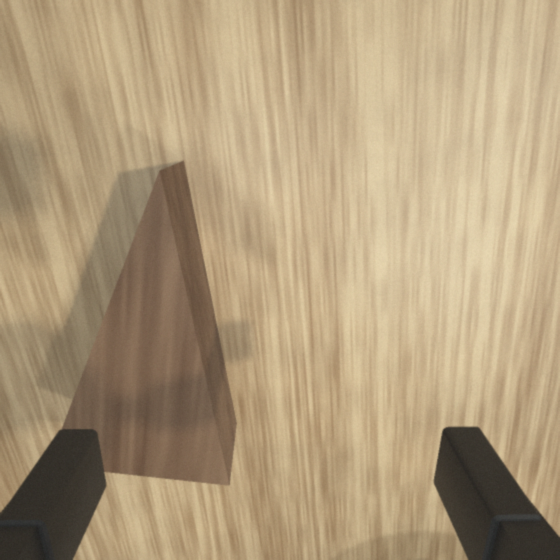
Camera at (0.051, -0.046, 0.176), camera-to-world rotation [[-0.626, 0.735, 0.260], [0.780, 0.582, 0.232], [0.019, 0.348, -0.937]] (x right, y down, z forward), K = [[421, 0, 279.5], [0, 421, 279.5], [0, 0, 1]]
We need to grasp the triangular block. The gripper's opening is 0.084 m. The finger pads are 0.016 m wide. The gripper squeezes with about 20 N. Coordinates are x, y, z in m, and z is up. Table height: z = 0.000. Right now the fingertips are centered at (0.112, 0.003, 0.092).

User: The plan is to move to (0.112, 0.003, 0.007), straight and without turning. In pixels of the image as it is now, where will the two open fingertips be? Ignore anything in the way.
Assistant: (175, 314) and (366, 313)

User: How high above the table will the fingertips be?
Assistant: 0.007 m

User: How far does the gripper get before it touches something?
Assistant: About 0.054 m

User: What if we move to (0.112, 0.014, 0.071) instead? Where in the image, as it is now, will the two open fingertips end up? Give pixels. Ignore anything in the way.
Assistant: (161, 423) and (435, 421)

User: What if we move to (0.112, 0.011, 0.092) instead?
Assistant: (132, 474) and (459, 471)
